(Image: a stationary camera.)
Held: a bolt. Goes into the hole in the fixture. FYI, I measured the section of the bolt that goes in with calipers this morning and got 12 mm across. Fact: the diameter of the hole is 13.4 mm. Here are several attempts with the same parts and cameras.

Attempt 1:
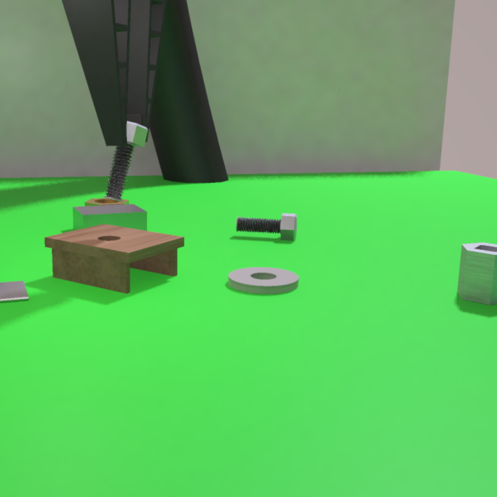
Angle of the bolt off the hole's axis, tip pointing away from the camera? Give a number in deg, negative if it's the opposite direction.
-9.5
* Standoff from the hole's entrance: 21.9 mm

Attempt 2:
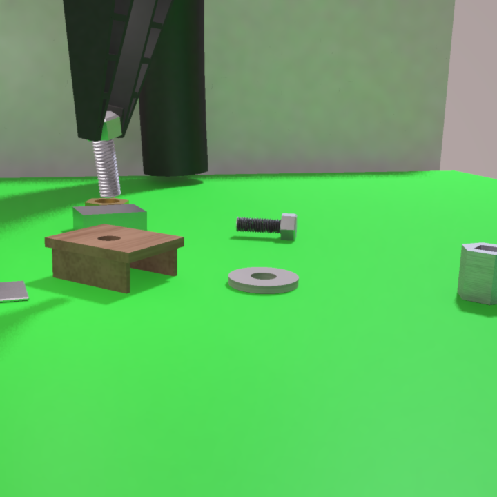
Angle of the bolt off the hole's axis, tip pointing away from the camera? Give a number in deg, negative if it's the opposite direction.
11.4
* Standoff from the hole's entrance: 27.0 mm

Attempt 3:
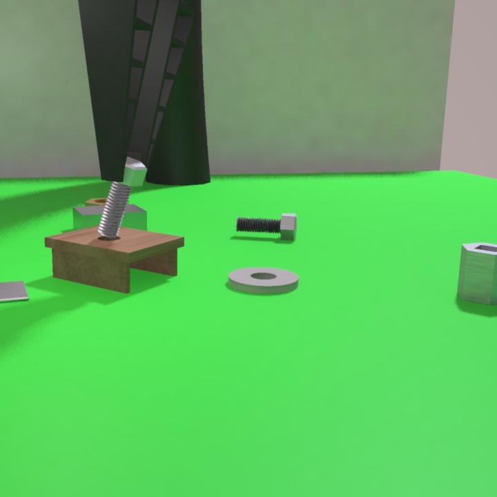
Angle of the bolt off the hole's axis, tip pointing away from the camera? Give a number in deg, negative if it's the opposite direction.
9.2
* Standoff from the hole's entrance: 2.9 mm

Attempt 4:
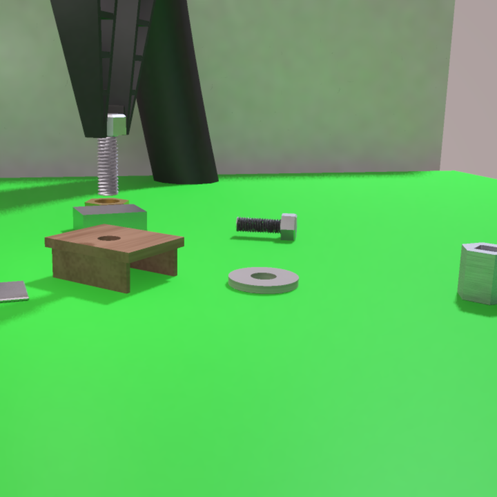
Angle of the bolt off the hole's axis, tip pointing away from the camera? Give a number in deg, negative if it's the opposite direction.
0.0
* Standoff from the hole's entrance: 25.8 mm

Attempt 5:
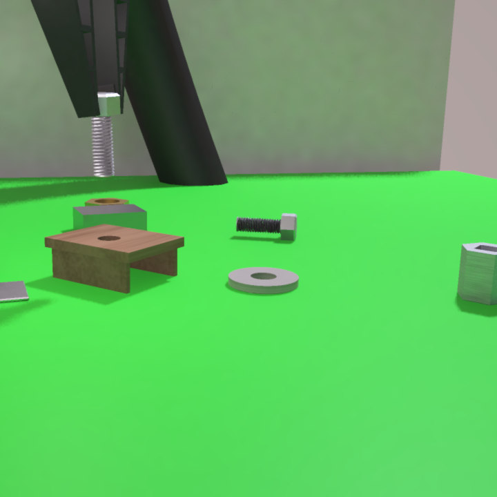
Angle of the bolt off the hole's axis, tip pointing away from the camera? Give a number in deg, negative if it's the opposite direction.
2.9
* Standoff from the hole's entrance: 37.3 mm

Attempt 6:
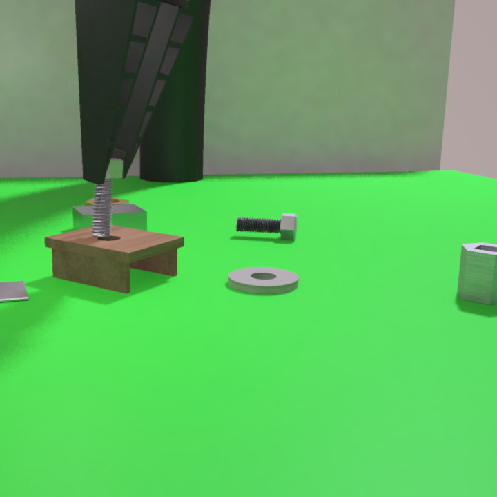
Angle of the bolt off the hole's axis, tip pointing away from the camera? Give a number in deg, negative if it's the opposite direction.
-6.3
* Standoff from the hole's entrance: 0.8 mm

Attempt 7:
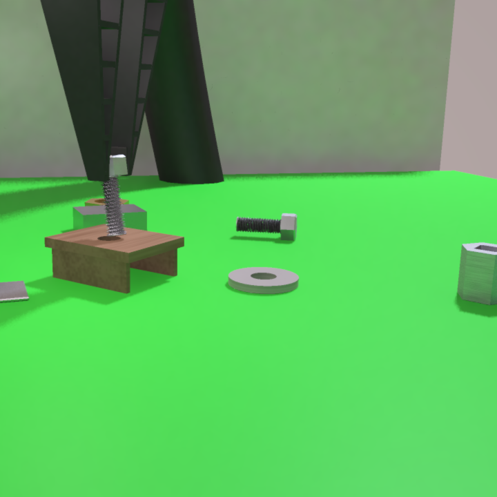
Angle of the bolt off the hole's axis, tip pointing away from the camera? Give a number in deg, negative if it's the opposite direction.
-9.0
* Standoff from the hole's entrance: 2.2 mm

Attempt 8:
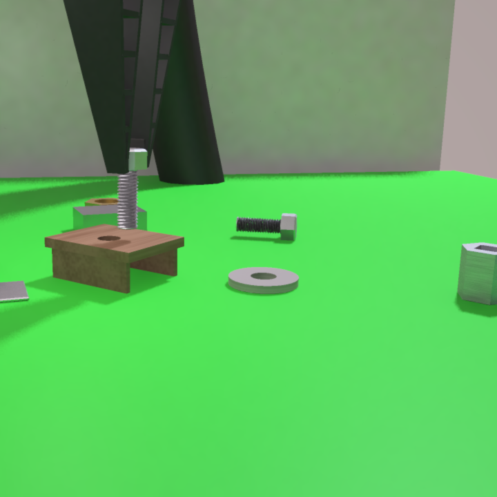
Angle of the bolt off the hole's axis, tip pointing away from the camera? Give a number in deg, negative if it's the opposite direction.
-1.8
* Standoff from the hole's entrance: 7.2 mm
